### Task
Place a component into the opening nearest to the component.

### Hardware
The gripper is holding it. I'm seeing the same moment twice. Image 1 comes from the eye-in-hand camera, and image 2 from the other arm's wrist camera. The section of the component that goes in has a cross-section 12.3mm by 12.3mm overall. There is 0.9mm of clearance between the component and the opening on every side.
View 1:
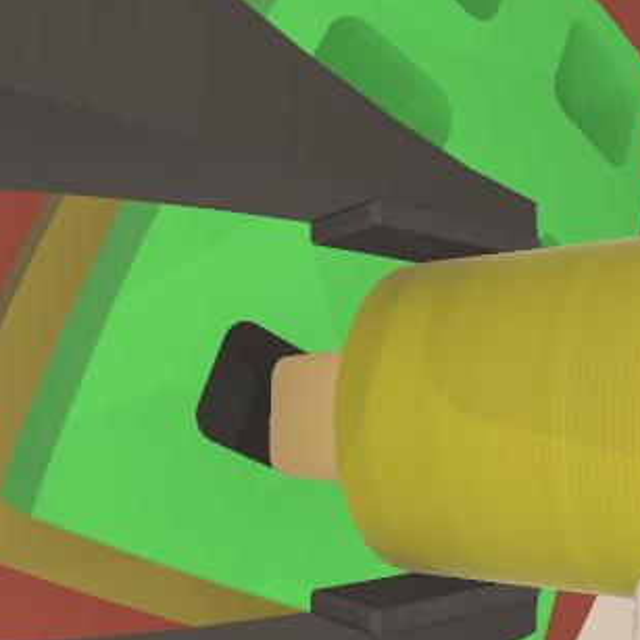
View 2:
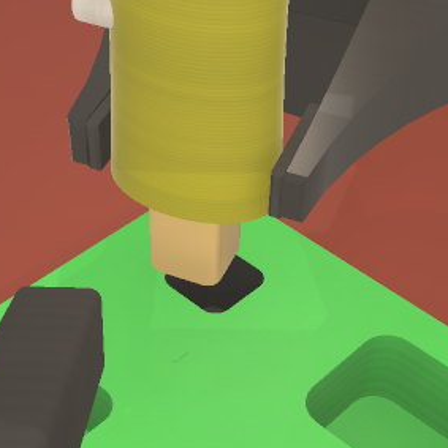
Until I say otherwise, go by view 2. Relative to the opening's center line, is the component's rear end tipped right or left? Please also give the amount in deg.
0 deg
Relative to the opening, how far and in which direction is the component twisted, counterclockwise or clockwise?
It's twisted 21° counterclockwise.
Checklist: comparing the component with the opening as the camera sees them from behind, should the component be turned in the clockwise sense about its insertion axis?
Yes
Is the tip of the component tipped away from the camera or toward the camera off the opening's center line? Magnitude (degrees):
0 deg
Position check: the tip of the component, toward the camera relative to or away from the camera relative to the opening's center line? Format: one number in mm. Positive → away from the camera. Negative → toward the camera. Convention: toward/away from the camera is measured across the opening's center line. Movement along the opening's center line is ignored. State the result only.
-1.8
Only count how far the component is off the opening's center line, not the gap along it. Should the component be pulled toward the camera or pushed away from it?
pushed
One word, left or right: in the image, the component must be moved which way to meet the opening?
right
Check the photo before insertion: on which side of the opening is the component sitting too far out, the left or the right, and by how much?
The left, 3.2 mm
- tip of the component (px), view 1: (317, 417)
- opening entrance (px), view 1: (262, 396)
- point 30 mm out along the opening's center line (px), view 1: (453, 387)
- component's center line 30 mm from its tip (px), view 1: (541, 417)
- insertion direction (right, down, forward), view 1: [-0.70, 0.00, 0.71]
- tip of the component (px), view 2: (195, 256)
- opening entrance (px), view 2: (214, 277)
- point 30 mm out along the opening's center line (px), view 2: (218, 135)
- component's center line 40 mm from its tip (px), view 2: (196, 41)
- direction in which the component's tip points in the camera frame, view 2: [-0.05, 0.65, 0.76]
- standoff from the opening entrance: 6.7 mm
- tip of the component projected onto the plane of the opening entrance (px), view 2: (195, 284)
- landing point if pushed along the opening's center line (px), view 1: (284, 417)
